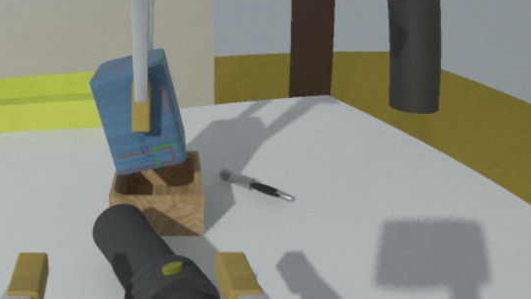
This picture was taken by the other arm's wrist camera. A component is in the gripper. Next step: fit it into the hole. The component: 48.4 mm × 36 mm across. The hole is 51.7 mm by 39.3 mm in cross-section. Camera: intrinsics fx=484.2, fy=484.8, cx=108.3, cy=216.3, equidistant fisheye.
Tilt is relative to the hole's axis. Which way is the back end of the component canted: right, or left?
It's canted left.
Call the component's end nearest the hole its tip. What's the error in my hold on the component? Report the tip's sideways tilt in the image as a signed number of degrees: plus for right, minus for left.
12°
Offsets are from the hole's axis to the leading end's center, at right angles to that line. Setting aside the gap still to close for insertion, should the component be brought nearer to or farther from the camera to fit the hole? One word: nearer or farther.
nearer
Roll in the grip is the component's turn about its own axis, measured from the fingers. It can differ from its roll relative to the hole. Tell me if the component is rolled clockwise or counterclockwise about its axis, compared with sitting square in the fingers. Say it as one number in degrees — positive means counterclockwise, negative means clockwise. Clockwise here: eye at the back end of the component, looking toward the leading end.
0
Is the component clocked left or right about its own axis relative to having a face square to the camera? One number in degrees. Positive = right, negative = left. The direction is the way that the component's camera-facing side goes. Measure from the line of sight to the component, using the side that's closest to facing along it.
-8
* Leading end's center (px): (153, 151)
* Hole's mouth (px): (157, 171)
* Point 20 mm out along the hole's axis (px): (156, 136)
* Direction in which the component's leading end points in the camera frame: [0.28, 0.85, 0.45]
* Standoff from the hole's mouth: 11 mm
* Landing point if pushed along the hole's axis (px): (153, 169)
